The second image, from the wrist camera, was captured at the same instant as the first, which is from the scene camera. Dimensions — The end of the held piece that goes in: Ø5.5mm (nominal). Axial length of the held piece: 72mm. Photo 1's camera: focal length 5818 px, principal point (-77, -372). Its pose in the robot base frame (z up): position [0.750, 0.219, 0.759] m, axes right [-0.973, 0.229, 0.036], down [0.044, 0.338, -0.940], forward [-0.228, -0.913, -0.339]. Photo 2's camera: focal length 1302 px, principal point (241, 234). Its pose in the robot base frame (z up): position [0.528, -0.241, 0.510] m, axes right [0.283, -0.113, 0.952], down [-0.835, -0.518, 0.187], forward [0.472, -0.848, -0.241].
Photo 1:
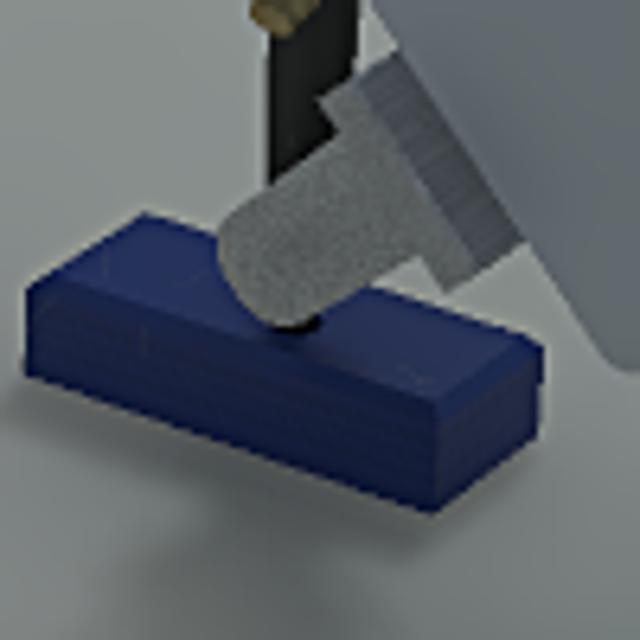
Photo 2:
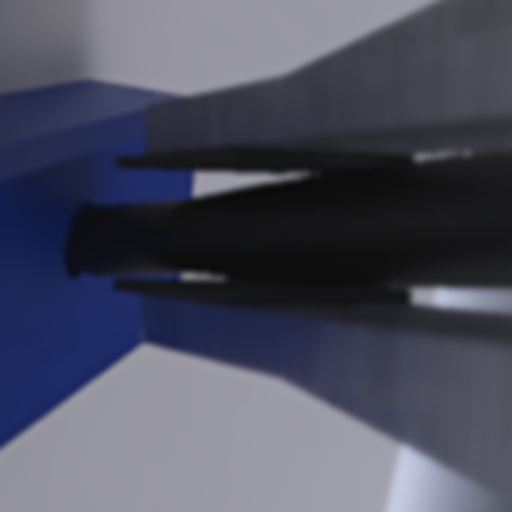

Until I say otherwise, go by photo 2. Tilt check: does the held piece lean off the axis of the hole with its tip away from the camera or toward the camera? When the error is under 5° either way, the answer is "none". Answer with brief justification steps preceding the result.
If it were straight, the held piece would be seen about 70° from end-on
It's seen about 58° from end-on
Its tail end leans 70 - 58 = 12° toward the camera, so its tip points away from the camera
Answer: away
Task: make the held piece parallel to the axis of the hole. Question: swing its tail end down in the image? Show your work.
Tip at (92, 241)
30 mm back along its center line: (484, 220)
If it were straight, that would be at (491, 322)
The difference has a component of 94.7 px up in the image
At about 14.81 px/mm, that's 94.7 / 14.81 = 6.4 mm
Its tail end leans asin(6.4 / 30) = 12° that way, so its tip points down in the image
Answer: yes
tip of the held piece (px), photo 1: (293, 314)
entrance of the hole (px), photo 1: (294, 322)
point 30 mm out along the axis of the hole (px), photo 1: (310, 69)
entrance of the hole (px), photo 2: (80, 239)
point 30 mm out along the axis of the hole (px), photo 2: (478, 320)
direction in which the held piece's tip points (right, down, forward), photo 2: [-0.90, 0.05, 0.43]
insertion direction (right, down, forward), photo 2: [-0.95, -0.19, 0.24]
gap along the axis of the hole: 0.9 mm
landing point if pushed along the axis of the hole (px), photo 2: (82, 239)
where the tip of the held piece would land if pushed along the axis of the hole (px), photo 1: (292, 321)
